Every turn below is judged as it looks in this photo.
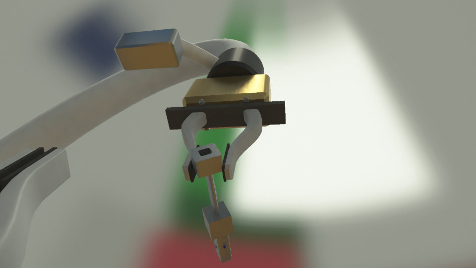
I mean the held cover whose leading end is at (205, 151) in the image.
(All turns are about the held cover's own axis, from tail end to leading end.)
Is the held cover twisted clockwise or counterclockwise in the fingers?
Counterclockwise
